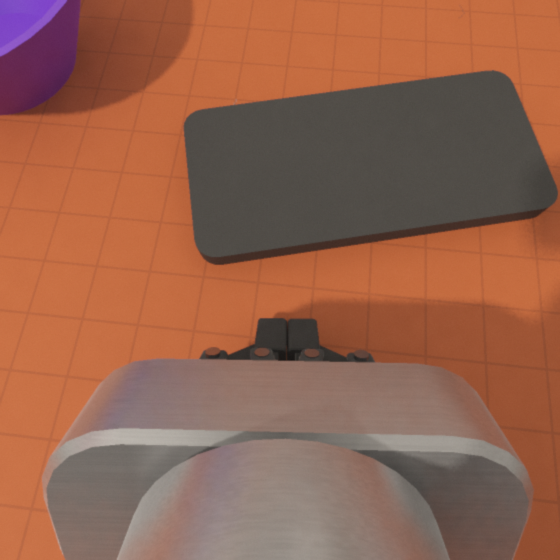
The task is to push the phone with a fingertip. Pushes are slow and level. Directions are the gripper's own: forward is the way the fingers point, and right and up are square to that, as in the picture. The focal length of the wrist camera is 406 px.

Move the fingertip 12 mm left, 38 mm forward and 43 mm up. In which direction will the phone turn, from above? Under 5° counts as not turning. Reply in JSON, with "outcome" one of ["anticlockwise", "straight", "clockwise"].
{"outcome": "clockwise"}
